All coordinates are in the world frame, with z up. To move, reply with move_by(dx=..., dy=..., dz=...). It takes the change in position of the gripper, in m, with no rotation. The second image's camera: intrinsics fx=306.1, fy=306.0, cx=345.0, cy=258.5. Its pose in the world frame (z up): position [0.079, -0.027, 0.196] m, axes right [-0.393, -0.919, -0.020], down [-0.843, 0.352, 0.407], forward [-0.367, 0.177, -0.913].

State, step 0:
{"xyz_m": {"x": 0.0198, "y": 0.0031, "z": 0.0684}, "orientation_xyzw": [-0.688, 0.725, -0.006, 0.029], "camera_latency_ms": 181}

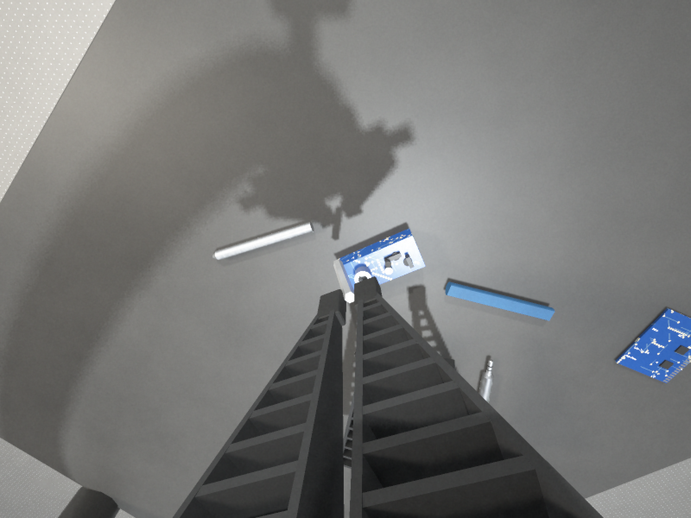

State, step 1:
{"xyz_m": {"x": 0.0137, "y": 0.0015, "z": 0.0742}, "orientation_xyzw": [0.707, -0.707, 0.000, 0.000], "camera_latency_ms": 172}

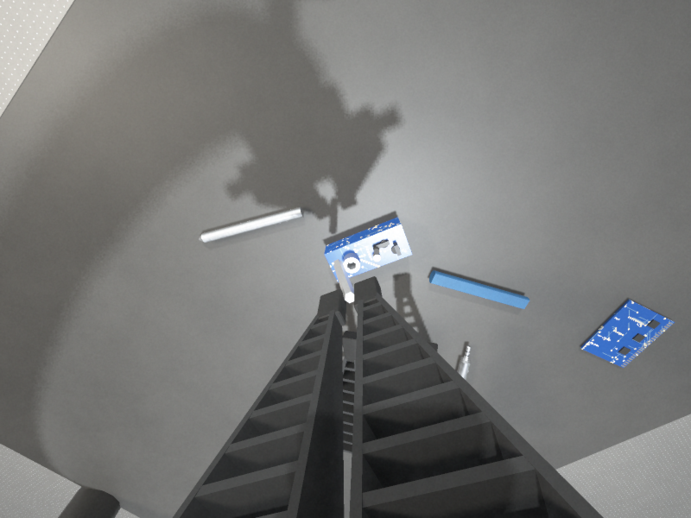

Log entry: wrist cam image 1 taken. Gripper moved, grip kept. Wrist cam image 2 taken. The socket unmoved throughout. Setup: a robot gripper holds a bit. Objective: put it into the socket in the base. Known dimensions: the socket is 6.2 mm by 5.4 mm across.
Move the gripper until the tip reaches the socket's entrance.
move_by(dx=-0.0087, dy=-0.0052, dz=-0.0097)
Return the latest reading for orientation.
[0.707, -0.707, 0.000, 0.000]
